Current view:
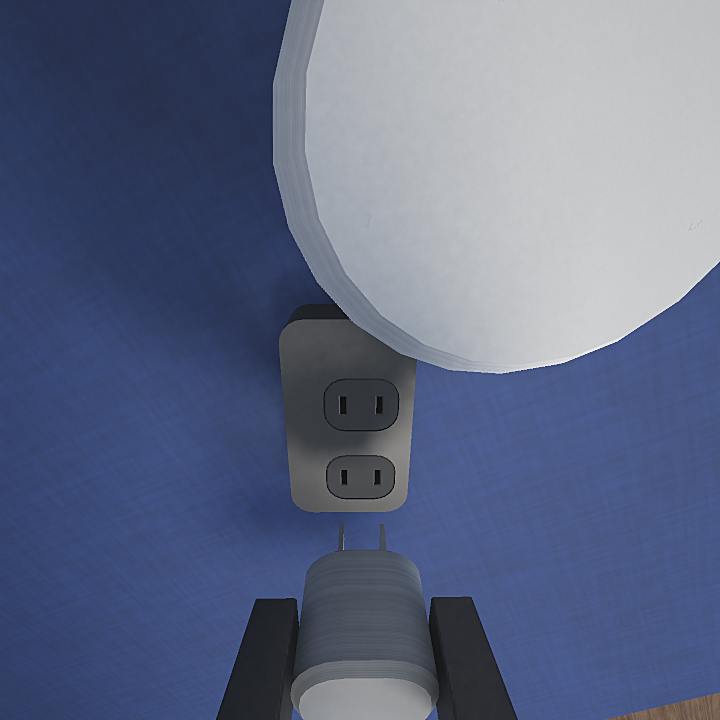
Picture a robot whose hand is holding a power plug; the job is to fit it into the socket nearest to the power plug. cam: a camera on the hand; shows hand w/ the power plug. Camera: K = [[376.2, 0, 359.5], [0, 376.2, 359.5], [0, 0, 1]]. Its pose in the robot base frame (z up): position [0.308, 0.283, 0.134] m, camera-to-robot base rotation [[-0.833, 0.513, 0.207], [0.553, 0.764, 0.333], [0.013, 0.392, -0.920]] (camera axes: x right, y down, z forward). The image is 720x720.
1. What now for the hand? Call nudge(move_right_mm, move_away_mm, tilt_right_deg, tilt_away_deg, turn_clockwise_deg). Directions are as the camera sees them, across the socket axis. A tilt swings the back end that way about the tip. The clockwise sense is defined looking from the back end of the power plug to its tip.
nudge(0.1, 0.0, 0, 0, 0)

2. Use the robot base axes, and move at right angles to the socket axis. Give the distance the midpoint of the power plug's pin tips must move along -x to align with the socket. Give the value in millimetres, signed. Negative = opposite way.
0.0

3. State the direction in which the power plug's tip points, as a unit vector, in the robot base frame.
[0.00, 0.00, -1.00]

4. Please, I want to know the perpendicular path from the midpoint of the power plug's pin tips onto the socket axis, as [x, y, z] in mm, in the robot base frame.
[0.0, 0.0, 0.0]

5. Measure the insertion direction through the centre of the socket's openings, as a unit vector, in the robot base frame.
[0.00, 0.00, -1.00]
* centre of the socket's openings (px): (360,477)
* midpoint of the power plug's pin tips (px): (361,530)
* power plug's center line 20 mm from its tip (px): (362,590)
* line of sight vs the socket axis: 40.5 degrees
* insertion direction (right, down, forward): [-0.01, -0.39, 0.92]
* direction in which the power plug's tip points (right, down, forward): [-0.01, -0.39, 0.92]
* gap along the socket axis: 25.0 mm
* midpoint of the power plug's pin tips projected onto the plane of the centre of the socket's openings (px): (360,477)
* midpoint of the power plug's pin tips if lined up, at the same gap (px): (361,530)
